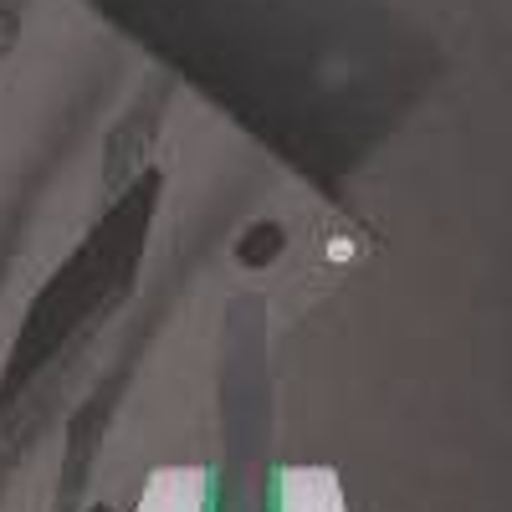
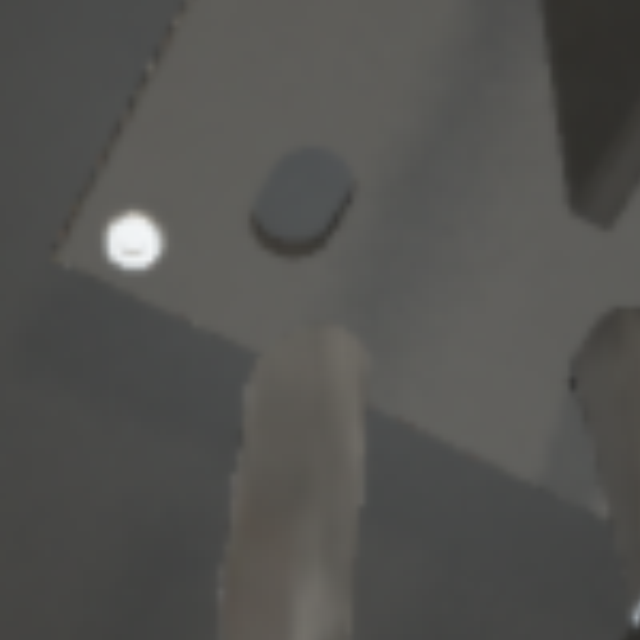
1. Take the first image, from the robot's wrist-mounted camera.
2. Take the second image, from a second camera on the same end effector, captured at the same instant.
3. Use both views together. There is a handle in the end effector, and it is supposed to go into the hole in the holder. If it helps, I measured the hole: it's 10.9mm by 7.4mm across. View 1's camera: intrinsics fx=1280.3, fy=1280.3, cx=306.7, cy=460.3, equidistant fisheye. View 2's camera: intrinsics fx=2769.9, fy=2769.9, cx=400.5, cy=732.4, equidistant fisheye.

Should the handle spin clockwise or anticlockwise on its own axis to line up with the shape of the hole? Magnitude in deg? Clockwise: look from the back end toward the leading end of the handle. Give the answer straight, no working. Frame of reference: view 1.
Anticlockwise, 35.9°
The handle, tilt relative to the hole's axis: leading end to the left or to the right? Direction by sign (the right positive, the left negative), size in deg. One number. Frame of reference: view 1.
-1.6
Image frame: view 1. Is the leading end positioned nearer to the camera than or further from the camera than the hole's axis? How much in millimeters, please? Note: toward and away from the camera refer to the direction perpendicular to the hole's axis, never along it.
Nearer, 1.0 mm
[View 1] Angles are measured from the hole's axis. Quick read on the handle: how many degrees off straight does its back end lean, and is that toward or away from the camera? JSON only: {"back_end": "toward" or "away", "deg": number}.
{"back_end": "toward", "deg": 1.8}
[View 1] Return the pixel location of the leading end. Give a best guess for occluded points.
(248, 302)
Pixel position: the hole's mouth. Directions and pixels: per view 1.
(261, 244)
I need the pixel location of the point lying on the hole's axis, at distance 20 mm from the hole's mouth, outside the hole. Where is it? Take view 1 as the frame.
(257, 292)
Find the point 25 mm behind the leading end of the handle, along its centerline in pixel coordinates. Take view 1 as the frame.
(246, 374)
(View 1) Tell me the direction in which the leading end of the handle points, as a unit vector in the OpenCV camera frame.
[-0.03, -0.54, 0.84]
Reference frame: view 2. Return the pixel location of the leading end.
(311, 347)
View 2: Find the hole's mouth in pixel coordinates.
(302, 203)
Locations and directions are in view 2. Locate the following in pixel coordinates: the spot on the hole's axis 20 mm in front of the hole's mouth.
(294, 303)
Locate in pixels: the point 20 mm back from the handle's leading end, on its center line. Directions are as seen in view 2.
(297, 480)
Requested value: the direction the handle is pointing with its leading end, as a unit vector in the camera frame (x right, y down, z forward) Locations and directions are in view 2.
[0.02, -0.59, 0.80]
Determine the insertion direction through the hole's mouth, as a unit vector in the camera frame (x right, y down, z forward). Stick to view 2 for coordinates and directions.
[0.00, -0.57, 0.82]
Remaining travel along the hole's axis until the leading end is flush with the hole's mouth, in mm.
26.1 mm
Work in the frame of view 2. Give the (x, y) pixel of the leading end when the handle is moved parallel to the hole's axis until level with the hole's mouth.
(320, 211)
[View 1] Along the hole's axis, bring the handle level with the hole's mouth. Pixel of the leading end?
(253, 238)
